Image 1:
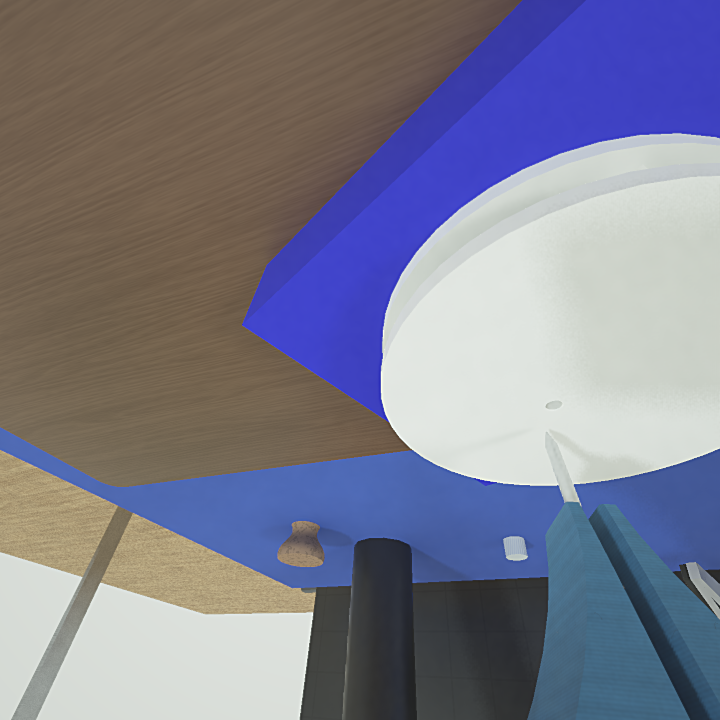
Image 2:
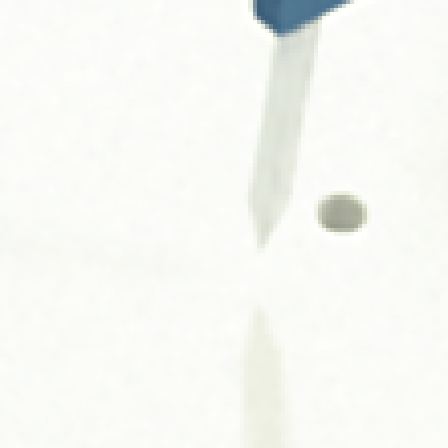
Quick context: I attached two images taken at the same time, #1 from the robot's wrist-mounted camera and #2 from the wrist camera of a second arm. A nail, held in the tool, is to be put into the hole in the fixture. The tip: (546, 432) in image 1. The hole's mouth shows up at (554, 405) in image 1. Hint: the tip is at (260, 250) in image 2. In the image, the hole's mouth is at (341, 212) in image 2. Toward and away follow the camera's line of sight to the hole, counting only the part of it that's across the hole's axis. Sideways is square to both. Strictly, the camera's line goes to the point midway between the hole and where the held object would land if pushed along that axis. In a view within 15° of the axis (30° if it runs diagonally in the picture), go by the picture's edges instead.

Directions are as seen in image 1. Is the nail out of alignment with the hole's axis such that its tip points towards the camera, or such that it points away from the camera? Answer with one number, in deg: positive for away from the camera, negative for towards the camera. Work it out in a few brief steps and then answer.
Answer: Tip at (546, 432)
20 mm back along its center line: (566, 486)
If it were straight, that would be at (564, 491)
The difference has a component of 3.9 px towards the camera
At about 1.55 px/mm, that's 3.9 / 1.55 = 2.5 mm
Its back end leans asin(2.5 / 20) = 7° that way, so its tip points away from the camera
So: +7
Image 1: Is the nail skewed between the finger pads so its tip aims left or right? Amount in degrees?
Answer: 0 degrees
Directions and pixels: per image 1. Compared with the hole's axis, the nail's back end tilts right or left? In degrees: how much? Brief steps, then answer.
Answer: Tip at (546, 432)
20 mm back along its center line: (566, 486)
If it were straight, that would be at (564, 491)
The difference has a component of 4.0 px right
At about 3.89 px/mm, that's 4.0 / 3.89 = 1.0 mm
Its back end leans asin(1.0 / 20) = 3° that way, so its tip points left
So: right, 3 degrees
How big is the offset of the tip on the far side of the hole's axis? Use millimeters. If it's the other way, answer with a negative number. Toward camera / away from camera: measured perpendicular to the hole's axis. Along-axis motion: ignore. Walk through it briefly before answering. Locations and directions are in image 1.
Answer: Image 1: tip at (546, 432), hole at (554, 405)
Image 2: tip at (260, 250), hole at (341, 212)
Let g be the gap along the axis, d the offset away from image 1's camera, and s the offset to the right in image 1
s ≈ -4.5 mm
In image 1 it looks 7.4 mm out along the axis: 0.83 g + 0.56 d + 0.01 s = 7.4
In image 2 it looks -3.7 mm out along the axis: 0.69 g - 0.7 d - 0.16 s = -3.7
Solving: g = 2.8 mm, d = 9.1 mm
So: +9.1
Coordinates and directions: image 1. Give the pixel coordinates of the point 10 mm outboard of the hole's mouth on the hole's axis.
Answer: (563, 433)
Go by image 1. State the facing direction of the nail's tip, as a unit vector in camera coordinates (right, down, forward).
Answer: [0.08, -0.65, 0.76]
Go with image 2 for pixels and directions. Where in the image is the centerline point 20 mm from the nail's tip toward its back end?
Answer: (292, 59)
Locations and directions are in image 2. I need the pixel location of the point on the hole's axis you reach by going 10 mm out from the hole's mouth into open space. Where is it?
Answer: (348, 129)
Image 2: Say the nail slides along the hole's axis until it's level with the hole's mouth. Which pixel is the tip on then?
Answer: (258, 273)
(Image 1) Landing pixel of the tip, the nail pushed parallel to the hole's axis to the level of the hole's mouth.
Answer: (543, 424)
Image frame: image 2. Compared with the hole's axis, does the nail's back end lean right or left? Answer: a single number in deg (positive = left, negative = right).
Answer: -5
